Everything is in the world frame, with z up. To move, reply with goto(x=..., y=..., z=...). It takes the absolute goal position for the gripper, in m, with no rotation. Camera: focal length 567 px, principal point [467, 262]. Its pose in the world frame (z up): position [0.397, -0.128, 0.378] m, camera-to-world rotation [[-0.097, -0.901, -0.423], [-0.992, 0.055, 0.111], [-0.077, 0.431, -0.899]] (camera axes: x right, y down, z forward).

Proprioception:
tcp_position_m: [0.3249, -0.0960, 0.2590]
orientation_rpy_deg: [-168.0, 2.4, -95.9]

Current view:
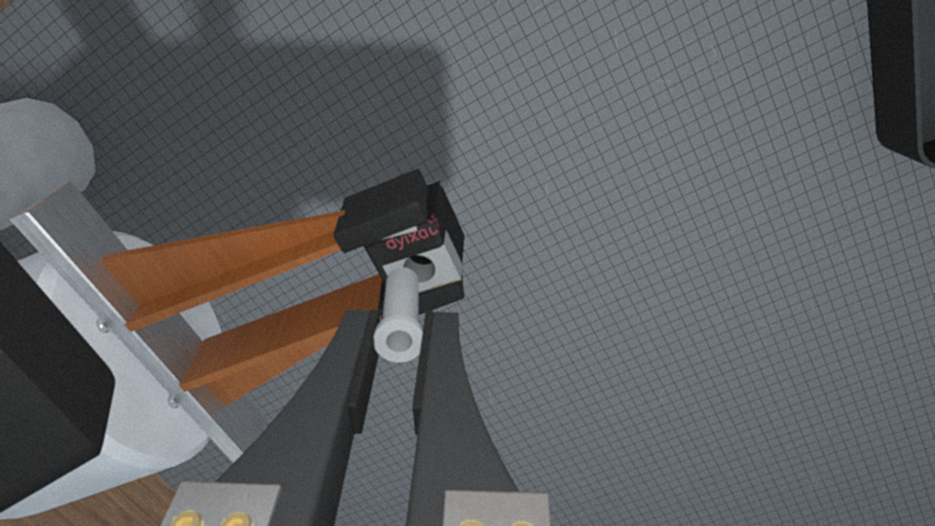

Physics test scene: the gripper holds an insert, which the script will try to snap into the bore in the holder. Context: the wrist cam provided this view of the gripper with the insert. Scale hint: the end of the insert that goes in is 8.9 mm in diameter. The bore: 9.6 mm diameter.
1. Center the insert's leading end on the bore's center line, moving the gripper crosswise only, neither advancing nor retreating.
goto(x=0.3241, y=-0.0999, z=0.2588)
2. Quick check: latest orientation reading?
[-168.0, 2.4, -95.9]
